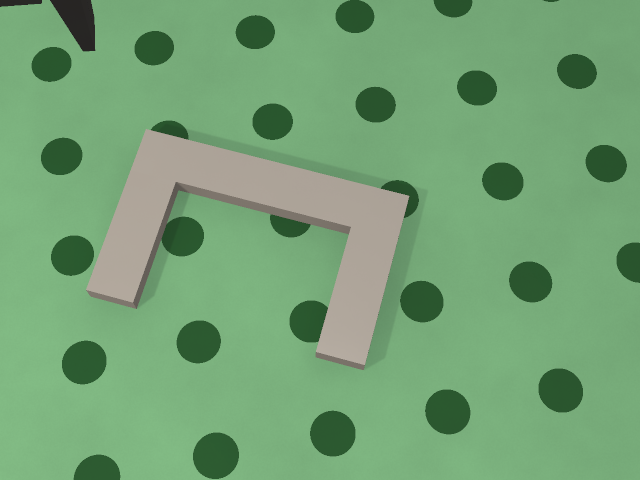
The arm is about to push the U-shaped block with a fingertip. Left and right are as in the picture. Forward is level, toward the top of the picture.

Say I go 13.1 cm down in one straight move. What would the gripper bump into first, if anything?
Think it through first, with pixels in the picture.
Path of the gripper's tip: [89, 37] to [140, 169]
Height above the table: 13.0 cm to 0.0 cm
After 12.0 cm, a finger hits the U-shaped block at [140, 160].
Answer: The U-shaped block
